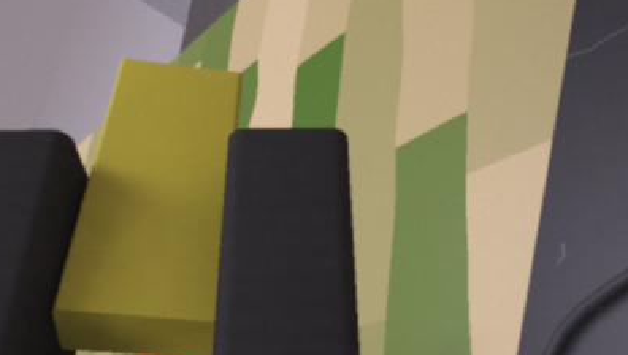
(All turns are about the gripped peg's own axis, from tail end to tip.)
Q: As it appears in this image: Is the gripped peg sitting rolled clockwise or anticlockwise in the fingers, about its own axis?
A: clockwise
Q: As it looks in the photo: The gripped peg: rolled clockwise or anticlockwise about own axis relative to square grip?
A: clockwise
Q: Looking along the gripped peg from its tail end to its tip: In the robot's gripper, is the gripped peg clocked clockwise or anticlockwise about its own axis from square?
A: clockwise
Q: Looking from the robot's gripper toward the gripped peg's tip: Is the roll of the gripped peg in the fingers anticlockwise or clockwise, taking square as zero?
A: clockwise
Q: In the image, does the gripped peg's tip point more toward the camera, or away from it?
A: away
